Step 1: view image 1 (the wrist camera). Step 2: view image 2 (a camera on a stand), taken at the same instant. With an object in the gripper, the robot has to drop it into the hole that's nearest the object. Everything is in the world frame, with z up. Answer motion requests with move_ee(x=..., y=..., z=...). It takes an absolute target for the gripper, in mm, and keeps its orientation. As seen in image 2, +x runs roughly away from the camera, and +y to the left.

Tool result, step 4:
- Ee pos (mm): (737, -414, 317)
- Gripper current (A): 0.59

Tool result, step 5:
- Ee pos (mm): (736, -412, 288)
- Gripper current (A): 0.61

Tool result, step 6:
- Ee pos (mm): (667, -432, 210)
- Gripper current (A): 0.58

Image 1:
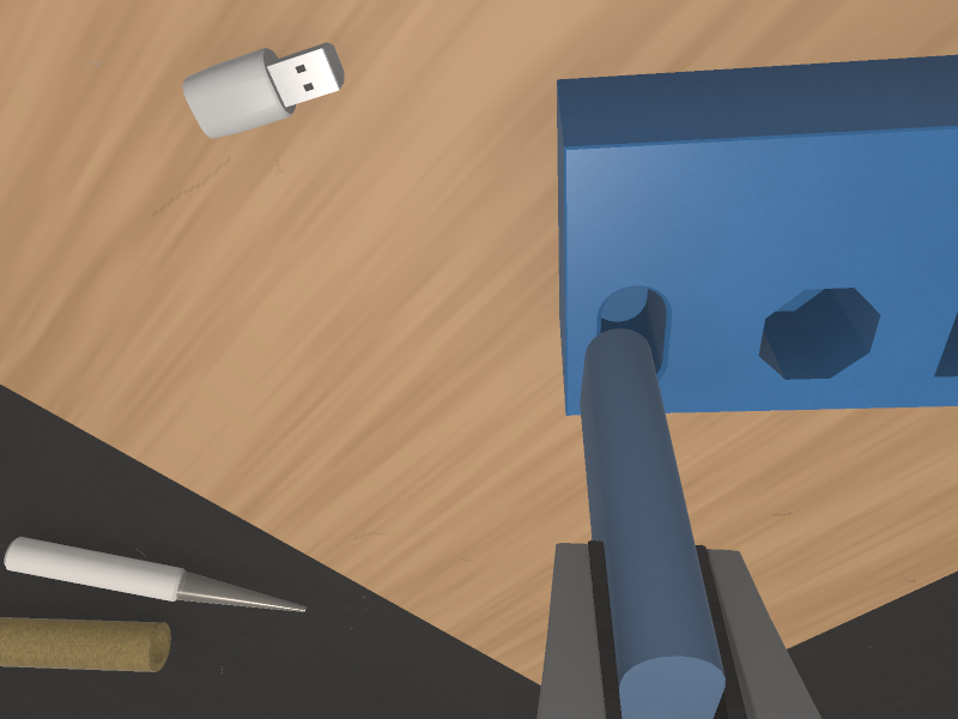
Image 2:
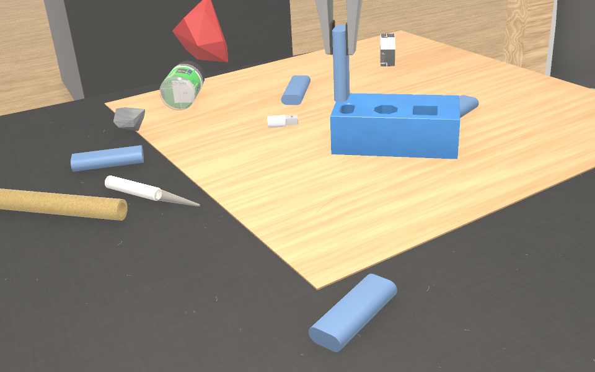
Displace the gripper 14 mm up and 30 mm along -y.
move_ee(x=667, y=-462, z=224)

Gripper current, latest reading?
0.58 A
